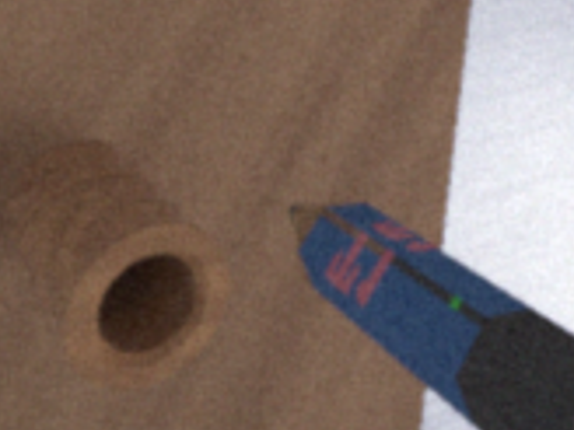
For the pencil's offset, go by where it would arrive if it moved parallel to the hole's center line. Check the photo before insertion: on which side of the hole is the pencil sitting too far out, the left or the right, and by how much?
The right, 12 mm

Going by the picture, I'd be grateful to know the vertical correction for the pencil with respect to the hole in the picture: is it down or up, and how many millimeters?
Down, 8 mm
